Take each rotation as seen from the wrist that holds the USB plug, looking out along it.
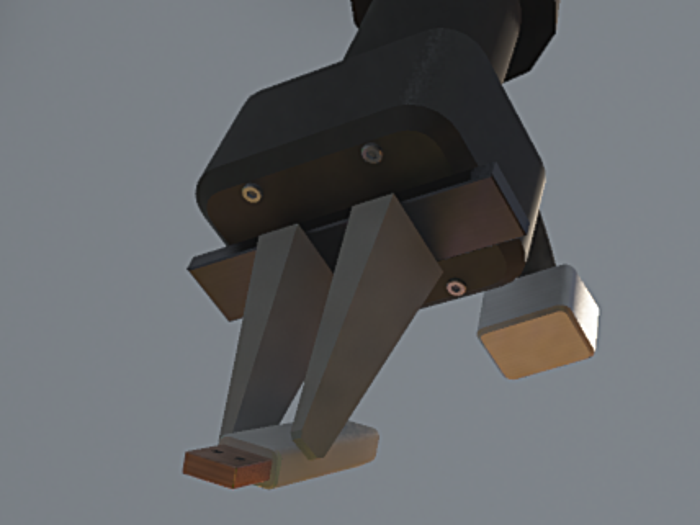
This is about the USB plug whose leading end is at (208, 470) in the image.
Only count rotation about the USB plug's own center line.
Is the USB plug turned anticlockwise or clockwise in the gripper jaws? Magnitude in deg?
26.9 degrees anticlockwise

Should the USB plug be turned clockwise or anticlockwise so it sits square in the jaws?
Clockwise
